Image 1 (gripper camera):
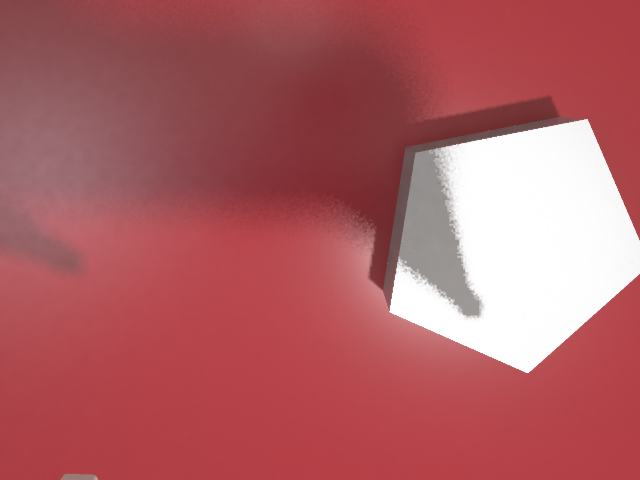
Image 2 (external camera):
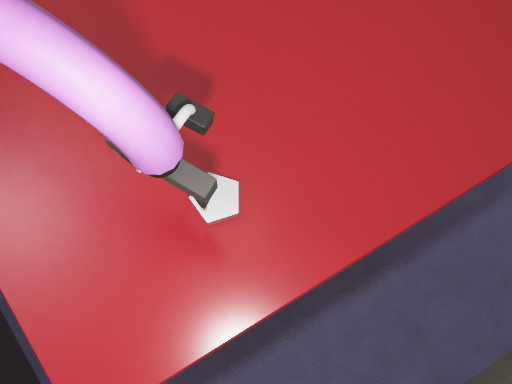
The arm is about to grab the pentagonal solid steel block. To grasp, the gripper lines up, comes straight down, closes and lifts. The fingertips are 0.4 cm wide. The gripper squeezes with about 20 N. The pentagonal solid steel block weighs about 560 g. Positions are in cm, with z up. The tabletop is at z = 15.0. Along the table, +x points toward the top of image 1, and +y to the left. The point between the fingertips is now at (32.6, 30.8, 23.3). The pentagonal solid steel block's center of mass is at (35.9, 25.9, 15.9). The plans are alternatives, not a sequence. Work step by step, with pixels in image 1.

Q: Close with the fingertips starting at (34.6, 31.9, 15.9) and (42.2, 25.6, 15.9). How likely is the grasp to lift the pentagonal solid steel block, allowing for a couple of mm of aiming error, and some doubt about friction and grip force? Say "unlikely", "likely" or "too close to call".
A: Open fingertips: (306, 279) and (529, 18)
Their height above the table: 0.9 cm
Way in: clear.
The fingers overlap it by 1.0 cm from their tips.
They meet a corner or a slope.
That's too steep for friction to hold.
Answer: unlikely

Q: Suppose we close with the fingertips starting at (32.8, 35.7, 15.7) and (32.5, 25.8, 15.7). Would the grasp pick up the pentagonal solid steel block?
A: Open fingertips: (189, 329) and (494, 340)
Their height above the table: 0.7 cm
Way in: a finger hits the pentagonal solid steel block at (510, 347).
Answer: No
